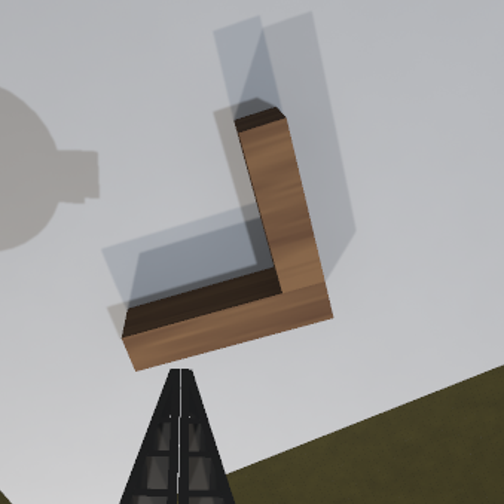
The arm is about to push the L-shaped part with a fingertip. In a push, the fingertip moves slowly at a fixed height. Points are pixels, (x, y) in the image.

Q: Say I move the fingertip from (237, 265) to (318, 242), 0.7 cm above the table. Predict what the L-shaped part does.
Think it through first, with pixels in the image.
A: In the image, it goes mostly right.
The center of mass is at (247, 267). Projected to the push's height, it's at (245, 260).
The push's line passes through the center of mass.
Pushing right, through the center of mass, slides it with almost no turn.
Answer: It slides along with almost no turn.
